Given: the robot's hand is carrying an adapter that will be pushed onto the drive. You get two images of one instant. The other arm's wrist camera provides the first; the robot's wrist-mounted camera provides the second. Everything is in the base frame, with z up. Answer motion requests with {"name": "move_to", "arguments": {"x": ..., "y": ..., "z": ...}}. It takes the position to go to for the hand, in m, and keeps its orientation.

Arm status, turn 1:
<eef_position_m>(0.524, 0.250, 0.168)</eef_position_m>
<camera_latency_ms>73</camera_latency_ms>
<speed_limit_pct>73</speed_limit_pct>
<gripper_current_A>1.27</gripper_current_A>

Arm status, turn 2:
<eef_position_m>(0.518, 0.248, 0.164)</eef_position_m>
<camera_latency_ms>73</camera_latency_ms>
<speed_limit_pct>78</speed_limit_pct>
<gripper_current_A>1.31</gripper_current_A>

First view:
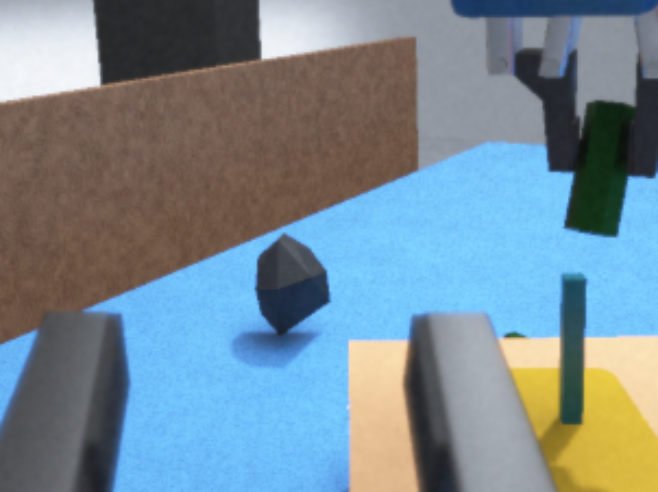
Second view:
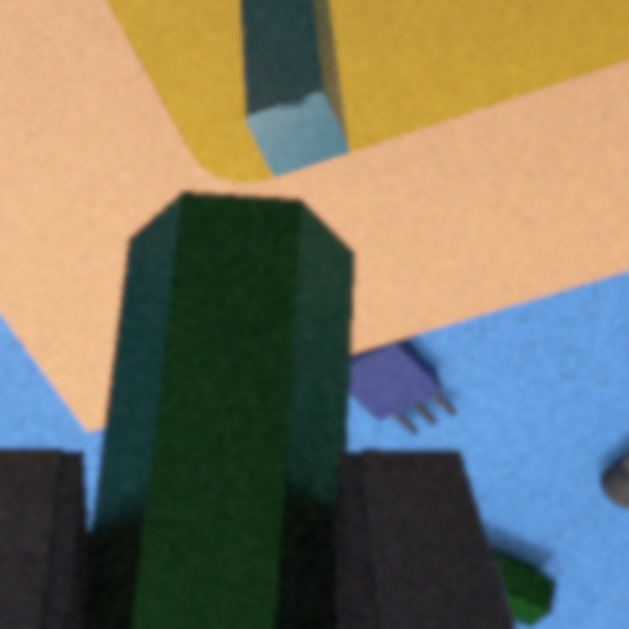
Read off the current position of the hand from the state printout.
(0.518, 0.248, 0.164)

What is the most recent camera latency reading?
73 ms

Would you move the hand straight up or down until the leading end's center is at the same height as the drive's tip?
{"name": "move_to", "arguments": {"x": 0.518, "y": 0.248, "z": 0.150}}

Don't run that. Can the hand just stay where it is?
{"name": "move_to", "arguments": {"x": 0.518, "y": 0.248, "z": 0.164}}
